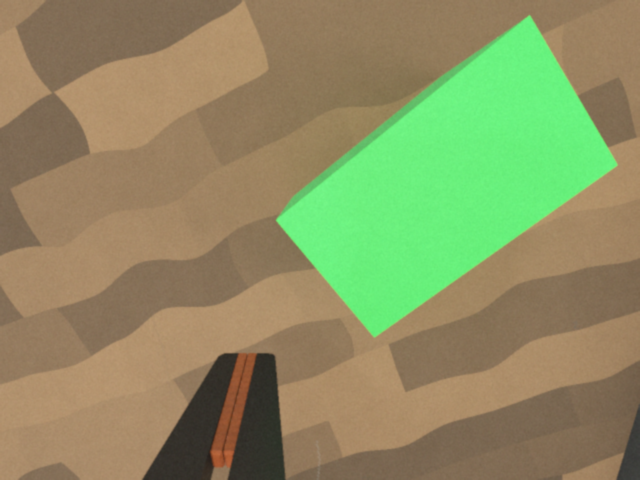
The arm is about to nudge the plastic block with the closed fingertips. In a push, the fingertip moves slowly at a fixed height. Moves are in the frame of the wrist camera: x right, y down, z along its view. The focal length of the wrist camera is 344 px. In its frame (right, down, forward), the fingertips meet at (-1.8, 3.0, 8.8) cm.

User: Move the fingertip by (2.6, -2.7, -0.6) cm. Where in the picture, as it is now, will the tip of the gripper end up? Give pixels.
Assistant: (351, 254)

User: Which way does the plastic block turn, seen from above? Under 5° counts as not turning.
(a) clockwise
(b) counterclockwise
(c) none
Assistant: c
